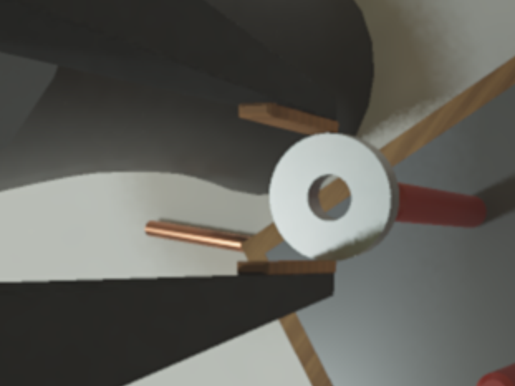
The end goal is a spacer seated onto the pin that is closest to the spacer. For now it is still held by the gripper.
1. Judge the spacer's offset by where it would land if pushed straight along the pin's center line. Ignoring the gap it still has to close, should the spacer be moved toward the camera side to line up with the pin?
Yes
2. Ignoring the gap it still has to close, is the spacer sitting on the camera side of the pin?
No
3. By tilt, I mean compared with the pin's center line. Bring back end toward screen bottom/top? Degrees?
Toward screen top, 5°
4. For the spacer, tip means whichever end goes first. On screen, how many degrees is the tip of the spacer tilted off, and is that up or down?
5°, up
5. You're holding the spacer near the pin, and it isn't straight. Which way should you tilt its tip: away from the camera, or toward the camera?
toward
